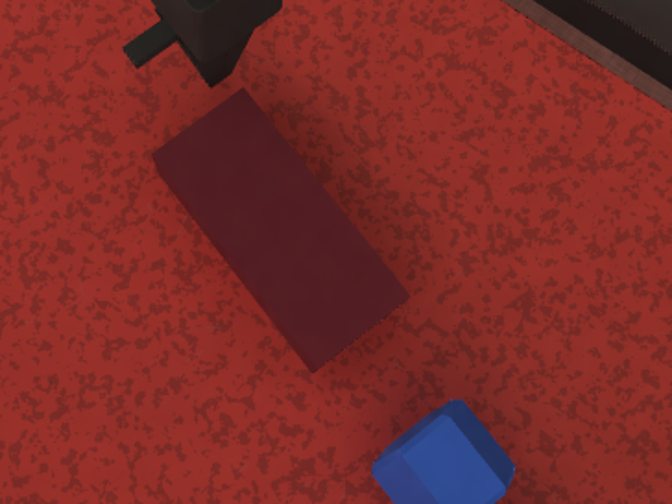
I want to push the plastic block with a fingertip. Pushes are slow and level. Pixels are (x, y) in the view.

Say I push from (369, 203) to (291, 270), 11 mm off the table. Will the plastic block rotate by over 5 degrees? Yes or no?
Yes
